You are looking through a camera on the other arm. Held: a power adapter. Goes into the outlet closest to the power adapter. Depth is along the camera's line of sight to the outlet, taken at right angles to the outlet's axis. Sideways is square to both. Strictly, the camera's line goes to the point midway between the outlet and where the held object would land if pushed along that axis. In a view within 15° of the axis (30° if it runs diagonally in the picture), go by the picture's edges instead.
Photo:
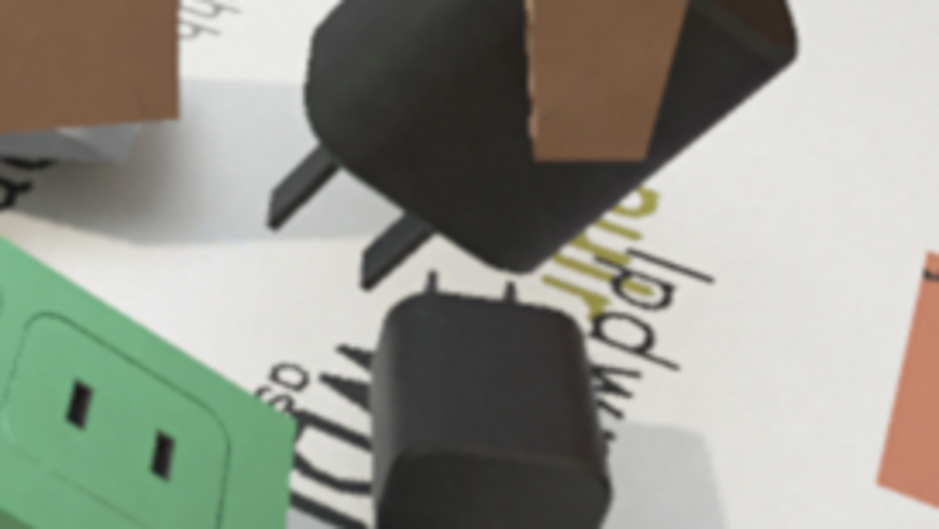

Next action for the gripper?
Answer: It's lined up and straight, so guide it straight in.

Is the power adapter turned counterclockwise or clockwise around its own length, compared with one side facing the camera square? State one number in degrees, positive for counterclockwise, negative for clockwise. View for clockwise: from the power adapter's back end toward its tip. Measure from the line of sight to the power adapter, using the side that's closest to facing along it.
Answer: +24
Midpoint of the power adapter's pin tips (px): (317, 243)
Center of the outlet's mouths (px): (121, 430)
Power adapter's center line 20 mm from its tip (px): (440, 130)
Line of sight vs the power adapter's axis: 59°
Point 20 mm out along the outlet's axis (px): (217, 339)
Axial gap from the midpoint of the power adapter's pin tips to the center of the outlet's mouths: 38.5 mm
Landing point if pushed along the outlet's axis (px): (121, 429)
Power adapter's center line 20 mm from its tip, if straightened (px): (440, 127)
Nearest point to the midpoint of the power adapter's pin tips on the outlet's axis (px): (317, 244)
